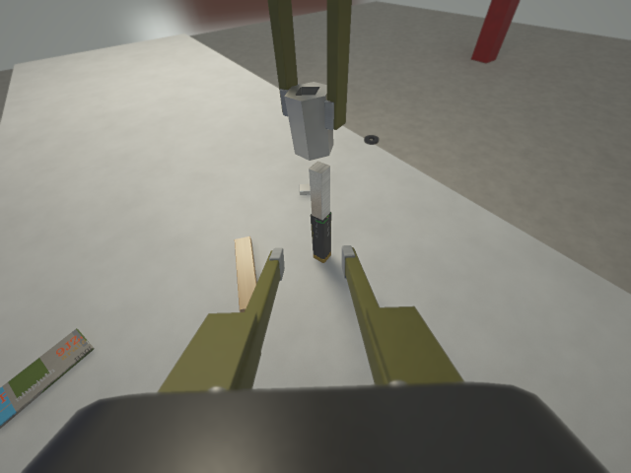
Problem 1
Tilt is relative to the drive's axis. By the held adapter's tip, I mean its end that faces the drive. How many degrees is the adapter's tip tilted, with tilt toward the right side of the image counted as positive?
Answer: 3.7°
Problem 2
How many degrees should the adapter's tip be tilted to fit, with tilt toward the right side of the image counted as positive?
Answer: -3.7°
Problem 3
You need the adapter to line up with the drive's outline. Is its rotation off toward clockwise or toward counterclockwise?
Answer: It's off toward counterclockwise.
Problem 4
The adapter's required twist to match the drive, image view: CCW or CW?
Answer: CW
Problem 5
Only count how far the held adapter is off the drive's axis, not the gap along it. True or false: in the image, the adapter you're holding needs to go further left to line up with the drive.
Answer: False
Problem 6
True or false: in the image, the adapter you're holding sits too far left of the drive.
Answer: True
